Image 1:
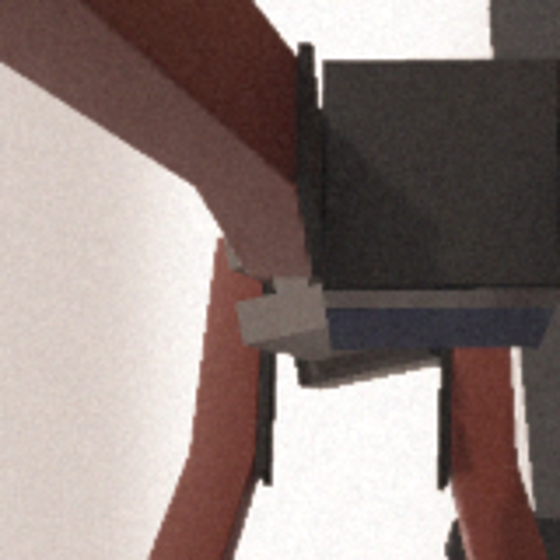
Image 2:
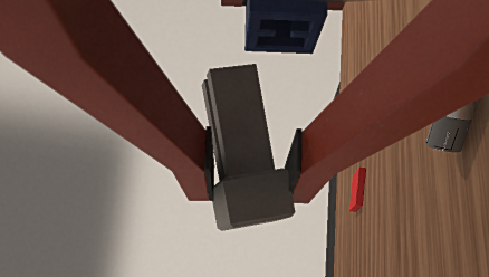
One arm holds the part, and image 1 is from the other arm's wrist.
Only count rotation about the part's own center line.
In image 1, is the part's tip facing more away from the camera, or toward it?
Toward
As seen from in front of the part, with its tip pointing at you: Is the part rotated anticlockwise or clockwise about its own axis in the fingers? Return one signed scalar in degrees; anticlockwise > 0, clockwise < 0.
12.7
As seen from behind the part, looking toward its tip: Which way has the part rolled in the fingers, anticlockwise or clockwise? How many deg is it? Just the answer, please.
Clockwise, 12.7°
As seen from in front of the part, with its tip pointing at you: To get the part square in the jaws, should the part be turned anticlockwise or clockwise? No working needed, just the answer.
Clockwise
